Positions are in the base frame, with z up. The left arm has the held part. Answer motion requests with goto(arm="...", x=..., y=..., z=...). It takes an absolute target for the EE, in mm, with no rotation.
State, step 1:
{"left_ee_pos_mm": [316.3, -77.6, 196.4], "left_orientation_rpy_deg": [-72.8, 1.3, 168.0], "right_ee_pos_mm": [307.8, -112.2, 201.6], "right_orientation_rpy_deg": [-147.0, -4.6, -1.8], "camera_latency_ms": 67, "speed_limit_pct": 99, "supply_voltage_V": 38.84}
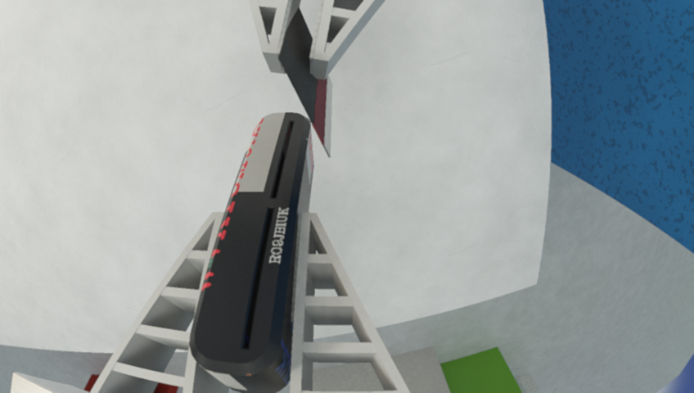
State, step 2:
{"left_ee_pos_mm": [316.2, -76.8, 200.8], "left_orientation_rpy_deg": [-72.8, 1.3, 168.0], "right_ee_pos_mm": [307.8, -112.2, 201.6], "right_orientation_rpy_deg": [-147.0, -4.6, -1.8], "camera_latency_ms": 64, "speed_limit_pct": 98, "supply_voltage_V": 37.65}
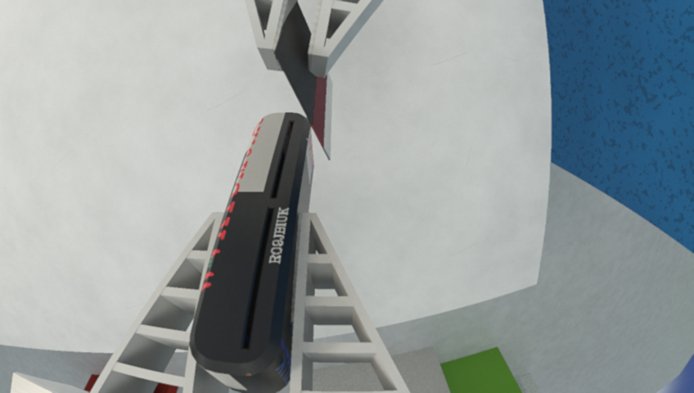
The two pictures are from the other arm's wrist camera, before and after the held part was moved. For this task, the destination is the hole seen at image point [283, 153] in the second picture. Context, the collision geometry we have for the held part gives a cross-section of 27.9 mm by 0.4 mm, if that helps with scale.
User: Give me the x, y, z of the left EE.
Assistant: [316.2, -76.8, 200.8]
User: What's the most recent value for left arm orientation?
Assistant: [-72.8, 1.3, 168.0]
